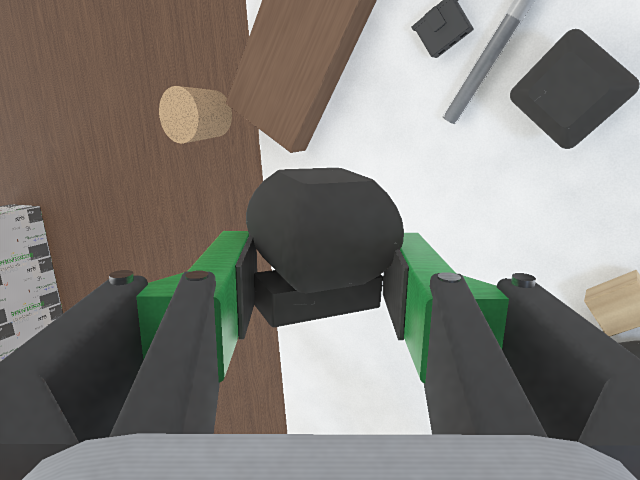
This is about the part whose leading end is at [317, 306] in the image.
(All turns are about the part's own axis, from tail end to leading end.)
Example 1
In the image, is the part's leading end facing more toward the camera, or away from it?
away
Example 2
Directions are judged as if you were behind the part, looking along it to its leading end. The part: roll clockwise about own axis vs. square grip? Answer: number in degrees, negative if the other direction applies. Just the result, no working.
-26
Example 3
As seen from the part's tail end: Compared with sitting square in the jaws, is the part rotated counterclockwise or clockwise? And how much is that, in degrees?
counterclockwise, 26°
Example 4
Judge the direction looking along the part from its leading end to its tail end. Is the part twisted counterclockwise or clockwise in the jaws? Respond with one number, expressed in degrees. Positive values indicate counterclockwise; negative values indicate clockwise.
-26
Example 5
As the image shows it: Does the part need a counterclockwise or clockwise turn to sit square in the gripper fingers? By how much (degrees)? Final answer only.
clockwise, 26°
